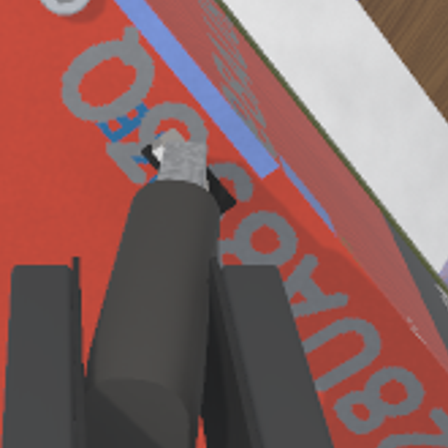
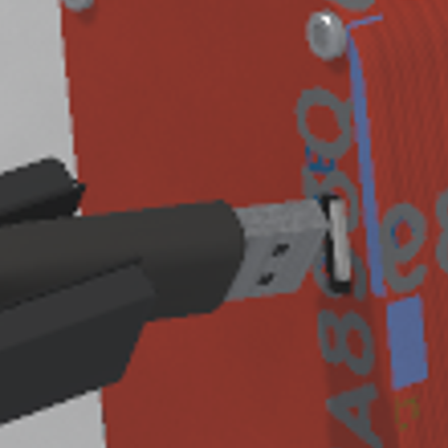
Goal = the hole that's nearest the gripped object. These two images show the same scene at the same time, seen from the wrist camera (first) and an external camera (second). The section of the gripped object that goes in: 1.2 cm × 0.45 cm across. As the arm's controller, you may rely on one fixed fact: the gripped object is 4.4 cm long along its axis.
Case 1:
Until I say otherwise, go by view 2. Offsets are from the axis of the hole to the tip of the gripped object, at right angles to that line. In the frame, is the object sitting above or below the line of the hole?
Above

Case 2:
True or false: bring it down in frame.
True

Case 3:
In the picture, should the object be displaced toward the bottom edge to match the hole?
Yes

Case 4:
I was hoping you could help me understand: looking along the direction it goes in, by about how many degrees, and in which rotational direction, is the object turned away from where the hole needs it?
39° clockwise

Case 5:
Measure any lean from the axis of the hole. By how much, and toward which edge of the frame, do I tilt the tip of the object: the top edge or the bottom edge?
9° toward the top edge

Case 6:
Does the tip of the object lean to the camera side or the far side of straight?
It leans to the camera side, by 4°.

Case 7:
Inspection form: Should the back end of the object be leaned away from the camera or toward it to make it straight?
The back end should be leaned 4° toward the camera.

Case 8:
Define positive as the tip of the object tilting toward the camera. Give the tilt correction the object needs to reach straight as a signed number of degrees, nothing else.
-4
